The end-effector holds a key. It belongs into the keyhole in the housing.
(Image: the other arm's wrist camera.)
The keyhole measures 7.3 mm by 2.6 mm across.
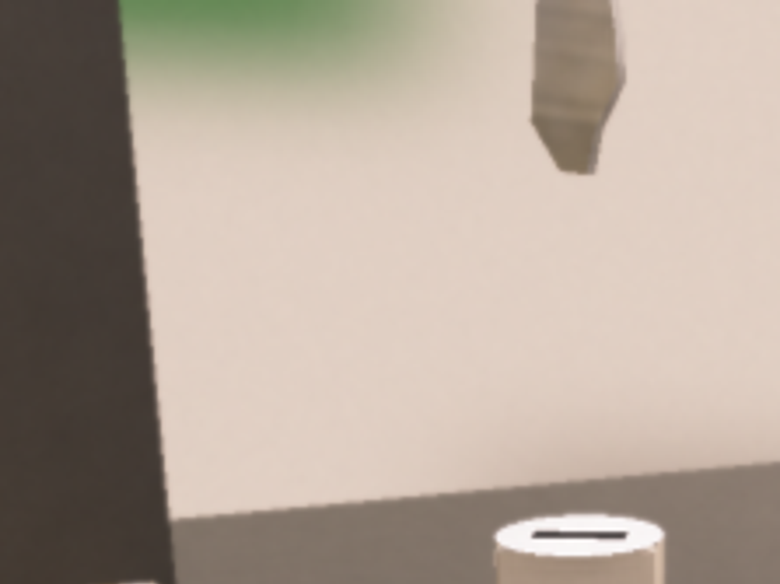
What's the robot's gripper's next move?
Swing the key's rear end 6° to the left, pivoting on its tip. Turn it 12° anticlockwise, as seen from its rear end. Move the key 1.0 mm to the left and 1.1 mm toward the viewer. Then push it straight in.
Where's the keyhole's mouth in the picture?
(579,535)
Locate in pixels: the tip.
(577,172)
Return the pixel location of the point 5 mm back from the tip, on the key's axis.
(581,98)
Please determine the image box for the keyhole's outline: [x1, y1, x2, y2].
[529, 531, 629, 540]
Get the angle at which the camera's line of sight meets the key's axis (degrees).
86°
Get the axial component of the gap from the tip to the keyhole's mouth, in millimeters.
26.0 mm
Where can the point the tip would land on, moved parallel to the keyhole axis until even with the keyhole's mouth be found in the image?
(593,531)
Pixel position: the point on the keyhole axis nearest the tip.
(563,173)
